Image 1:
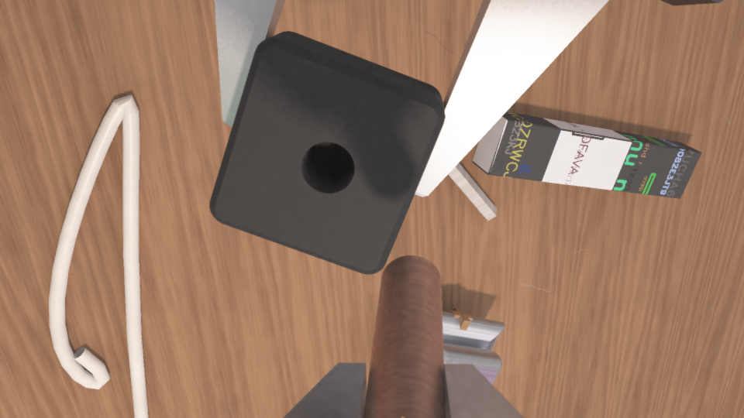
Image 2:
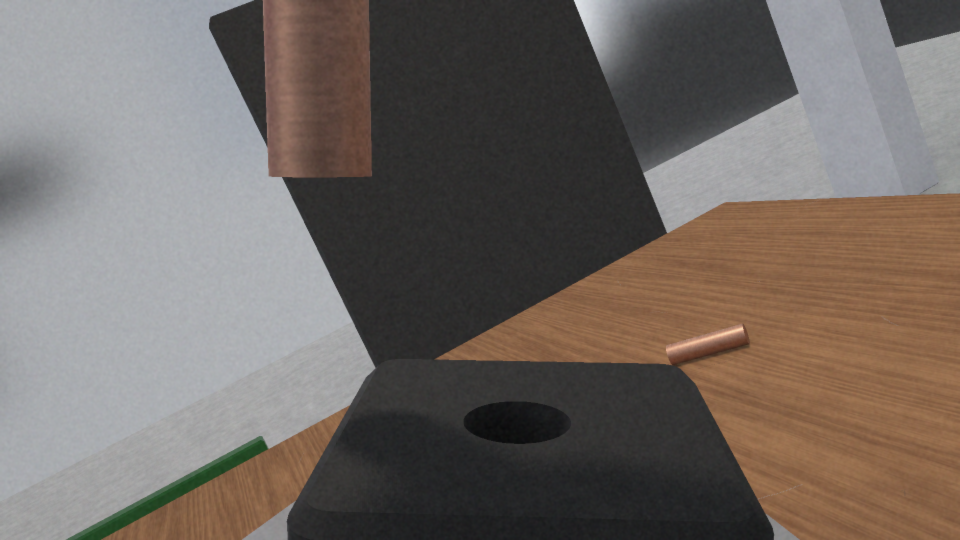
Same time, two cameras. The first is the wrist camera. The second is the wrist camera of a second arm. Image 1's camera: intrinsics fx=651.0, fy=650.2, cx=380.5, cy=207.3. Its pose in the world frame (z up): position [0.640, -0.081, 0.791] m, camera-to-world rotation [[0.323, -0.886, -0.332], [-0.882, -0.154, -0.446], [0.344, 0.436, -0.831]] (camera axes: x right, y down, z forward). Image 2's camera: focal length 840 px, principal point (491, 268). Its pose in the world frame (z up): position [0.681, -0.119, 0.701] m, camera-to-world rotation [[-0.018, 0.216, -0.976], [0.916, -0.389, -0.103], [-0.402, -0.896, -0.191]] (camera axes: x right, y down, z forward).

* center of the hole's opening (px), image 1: (327, 168)
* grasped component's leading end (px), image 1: (411, 281)
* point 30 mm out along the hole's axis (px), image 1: (307, 217)
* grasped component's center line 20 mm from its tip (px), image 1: (407, 347)
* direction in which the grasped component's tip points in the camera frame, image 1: [0.07, -0.41, 0.91]
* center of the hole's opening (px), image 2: (517, 421)
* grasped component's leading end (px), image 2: (320, 176)
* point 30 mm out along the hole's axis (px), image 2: (519, 137)
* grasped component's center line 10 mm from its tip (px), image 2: (318, 83)
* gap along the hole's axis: 25.2 mm
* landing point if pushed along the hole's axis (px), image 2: (329, 393)
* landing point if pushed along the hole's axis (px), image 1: (411, 231)
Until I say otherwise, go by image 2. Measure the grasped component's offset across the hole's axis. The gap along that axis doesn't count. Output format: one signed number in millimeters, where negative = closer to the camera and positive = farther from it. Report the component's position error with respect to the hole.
10.0
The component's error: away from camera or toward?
Away from the camera.
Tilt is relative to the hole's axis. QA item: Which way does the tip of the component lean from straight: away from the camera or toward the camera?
The tip leans 5.0° toward the camera.
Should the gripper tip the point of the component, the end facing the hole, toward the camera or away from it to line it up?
Away from it
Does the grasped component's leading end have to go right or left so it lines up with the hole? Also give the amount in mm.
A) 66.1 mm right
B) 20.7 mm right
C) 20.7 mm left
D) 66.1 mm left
B
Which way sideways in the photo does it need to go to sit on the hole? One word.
right
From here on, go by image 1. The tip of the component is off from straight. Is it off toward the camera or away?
toward
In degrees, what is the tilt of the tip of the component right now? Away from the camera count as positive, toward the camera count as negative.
-5.0°
